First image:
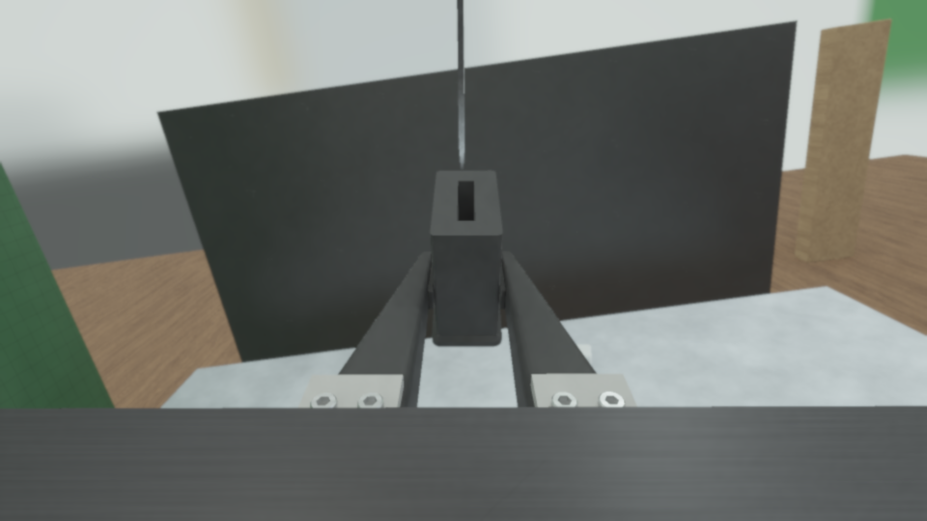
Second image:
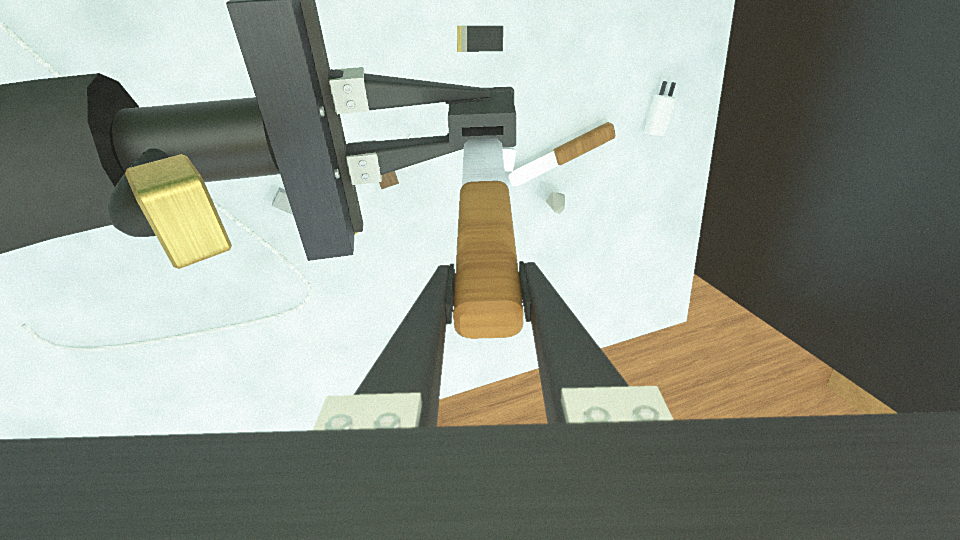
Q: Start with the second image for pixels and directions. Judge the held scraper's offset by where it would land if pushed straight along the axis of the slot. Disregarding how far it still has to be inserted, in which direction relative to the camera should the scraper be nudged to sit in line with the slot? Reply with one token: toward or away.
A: away
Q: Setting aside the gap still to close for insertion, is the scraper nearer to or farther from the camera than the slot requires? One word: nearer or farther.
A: nearer
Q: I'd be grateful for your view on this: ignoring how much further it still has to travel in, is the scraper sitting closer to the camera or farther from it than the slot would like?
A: closer
